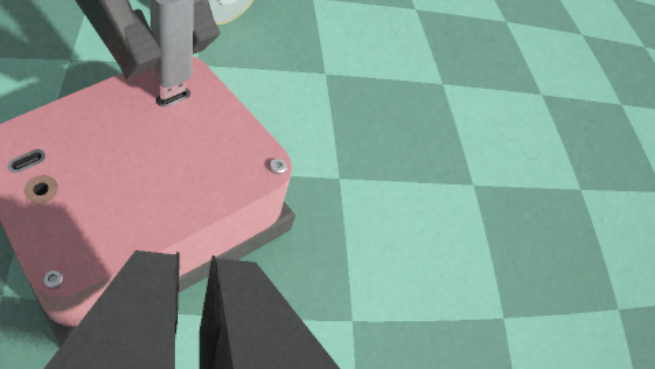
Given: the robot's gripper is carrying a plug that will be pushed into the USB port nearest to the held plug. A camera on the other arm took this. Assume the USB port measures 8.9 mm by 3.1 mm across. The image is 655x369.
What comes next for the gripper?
It's lined up and straight, so guide it straight in.
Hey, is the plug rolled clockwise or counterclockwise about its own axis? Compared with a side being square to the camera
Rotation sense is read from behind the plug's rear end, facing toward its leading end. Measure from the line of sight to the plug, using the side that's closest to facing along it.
Counterclockwise
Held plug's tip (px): [172, 93]
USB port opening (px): [173, 96]
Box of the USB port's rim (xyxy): [159, 89, 186, 104]
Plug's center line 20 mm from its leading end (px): [172, 40]
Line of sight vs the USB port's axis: 44°
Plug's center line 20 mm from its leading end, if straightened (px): [172, 40]
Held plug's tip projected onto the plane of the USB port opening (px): [172, 96]
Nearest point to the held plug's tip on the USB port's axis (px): [173, 93]
